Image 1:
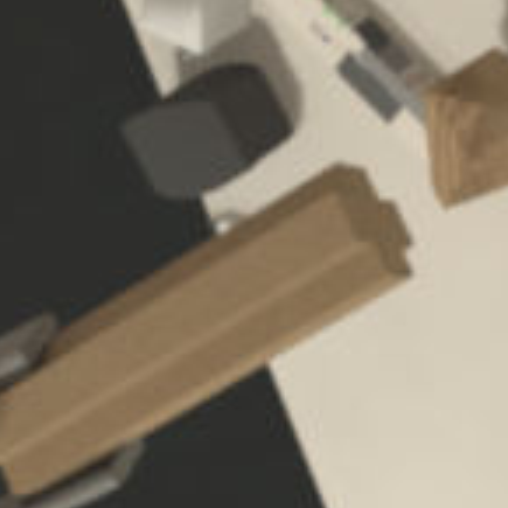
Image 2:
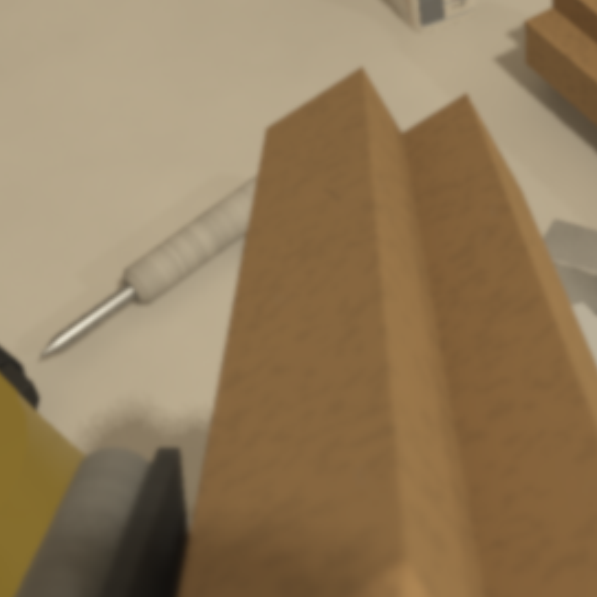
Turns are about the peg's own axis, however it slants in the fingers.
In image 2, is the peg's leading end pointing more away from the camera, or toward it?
away
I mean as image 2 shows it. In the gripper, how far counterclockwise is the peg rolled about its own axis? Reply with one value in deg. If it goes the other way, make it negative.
30.8
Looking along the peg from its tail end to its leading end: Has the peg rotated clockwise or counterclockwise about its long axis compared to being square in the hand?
counterclockwise
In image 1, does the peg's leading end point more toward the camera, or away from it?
toward
